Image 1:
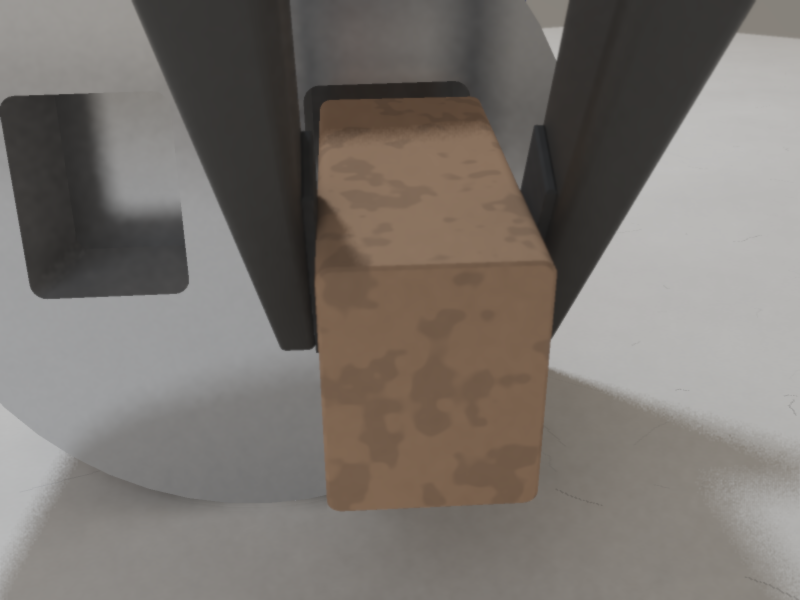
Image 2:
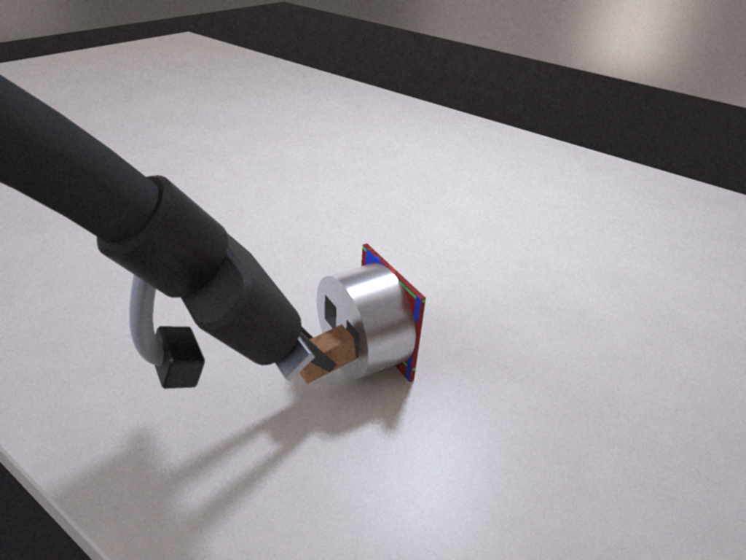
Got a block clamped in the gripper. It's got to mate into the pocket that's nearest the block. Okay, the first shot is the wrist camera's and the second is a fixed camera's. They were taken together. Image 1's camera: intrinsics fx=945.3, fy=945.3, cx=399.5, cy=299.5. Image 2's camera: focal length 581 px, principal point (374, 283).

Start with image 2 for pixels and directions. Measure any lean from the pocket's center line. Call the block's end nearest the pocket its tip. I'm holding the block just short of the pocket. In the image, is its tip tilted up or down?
Up
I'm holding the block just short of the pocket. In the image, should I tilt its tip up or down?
Down
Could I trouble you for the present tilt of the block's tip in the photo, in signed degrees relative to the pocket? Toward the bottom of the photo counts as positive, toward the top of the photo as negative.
-7°
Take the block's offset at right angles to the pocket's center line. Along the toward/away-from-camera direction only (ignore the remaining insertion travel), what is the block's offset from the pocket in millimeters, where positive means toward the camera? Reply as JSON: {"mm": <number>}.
{"mm": 0.9}
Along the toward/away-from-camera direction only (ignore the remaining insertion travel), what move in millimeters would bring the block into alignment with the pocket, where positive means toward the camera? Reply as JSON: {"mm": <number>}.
{"mm": -0.9}
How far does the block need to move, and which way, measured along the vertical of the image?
1.0 mm toward the top
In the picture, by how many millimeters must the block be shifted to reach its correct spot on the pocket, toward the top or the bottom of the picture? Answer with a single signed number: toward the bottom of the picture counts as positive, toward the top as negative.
-1.0 mm
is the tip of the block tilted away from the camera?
no
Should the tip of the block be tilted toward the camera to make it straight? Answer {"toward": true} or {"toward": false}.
{"toward": false}
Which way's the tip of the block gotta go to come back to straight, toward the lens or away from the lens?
Away
